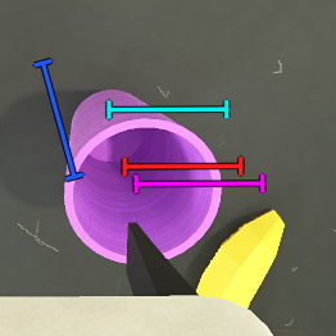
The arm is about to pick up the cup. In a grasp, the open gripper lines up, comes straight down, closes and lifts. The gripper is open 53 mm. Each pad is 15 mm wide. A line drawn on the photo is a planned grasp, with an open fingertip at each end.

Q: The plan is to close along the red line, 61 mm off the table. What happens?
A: It's held firmly, and lifts cleanly.
